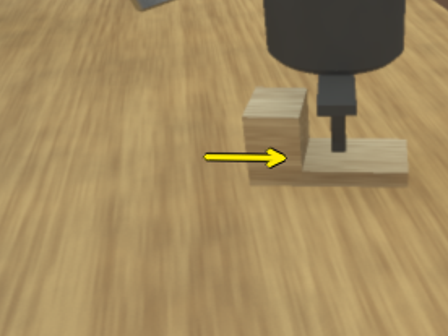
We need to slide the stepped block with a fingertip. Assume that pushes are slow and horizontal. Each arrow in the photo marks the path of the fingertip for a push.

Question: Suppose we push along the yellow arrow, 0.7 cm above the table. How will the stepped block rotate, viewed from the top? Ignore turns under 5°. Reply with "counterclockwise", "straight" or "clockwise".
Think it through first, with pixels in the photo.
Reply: The push goes from (206, 156) to (282, 158).
In the photo, it goes mostly right.
The center of mass is at (304, 144). Projected to the push's height, it's at (304, 158).
The push's line passes through the center of mass.
Pushing right, through the center of mass, slides it with almost no turn.
Answer: straight
